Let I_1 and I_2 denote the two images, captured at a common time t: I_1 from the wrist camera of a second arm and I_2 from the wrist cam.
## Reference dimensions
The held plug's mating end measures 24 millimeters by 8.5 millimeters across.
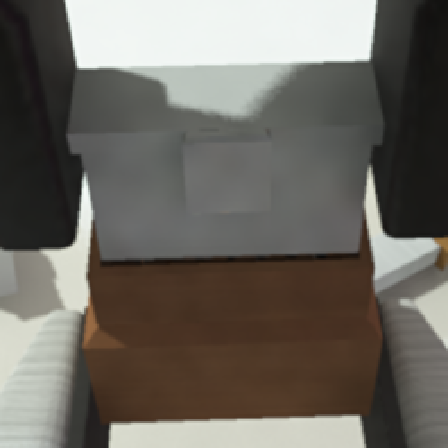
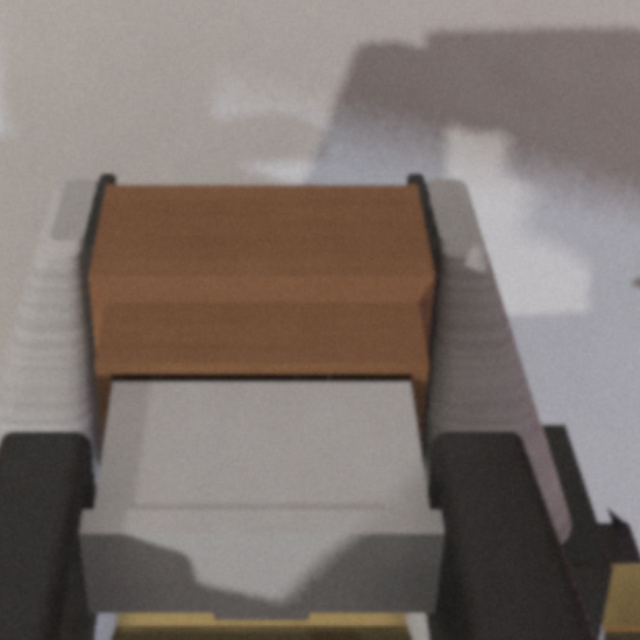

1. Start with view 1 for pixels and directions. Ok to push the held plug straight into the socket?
Yes. It's lined up and straight, so push it straight in.
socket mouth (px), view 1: x=229, y=229
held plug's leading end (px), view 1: x=229, y=226
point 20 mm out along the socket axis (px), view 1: x=223, y=44
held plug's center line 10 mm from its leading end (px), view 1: x=226, y=143
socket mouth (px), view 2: x=261, y=413
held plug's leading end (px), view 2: x=261, y=416
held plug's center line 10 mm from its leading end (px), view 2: x=261, y=517
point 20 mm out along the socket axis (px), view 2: x=261, y=635
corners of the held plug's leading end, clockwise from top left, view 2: x=113, y=379, x=410, y=379, x=403, y=451, x=120, y=451
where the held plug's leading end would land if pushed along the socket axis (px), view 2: x=261, y=413
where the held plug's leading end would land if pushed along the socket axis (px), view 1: x=229, y=229
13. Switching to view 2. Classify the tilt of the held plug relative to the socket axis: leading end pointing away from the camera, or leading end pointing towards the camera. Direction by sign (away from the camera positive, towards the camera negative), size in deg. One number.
0.0
